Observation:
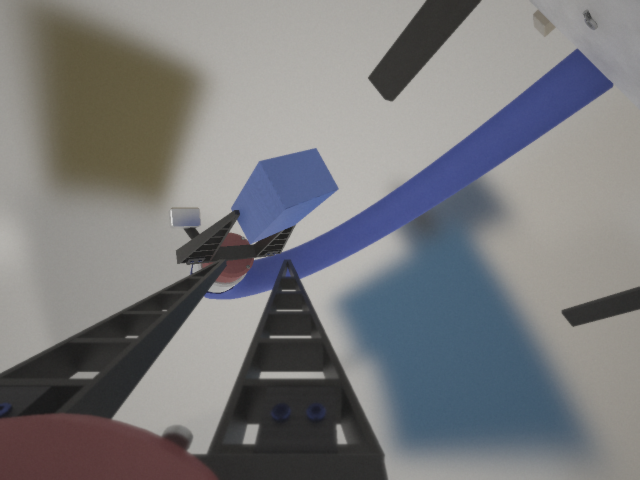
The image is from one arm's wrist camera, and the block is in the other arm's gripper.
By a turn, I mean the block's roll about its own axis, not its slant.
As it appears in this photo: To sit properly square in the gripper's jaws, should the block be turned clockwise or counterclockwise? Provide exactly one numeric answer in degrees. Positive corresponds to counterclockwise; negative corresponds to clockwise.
-19
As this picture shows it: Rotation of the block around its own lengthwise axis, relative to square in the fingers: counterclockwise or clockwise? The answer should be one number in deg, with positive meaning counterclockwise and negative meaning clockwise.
19
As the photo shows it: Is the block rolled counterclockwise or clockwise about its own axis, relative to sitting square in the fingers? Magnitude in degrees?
Counterclockwise, 19°
